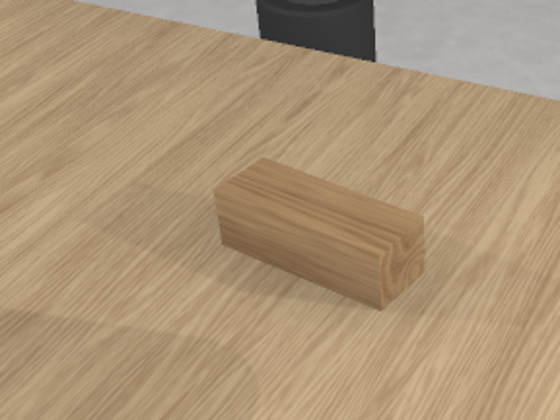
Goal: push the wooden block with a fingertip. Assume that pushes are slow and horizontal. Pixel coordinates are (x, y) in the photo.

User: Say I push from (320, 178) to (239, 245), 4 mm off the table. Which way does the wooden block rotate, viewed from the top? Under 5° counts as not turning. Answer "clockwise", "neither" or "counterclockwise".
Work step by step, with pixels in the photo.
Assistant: In the photo, it goes mostly left.
The center of mass is at (319, 231). Projected to the push's height, it's at (321, 251).
The push's line passes above the center of mass.
Pushing left, above the center of mass, turns it counterclockwise.
Answer: counterclockwise
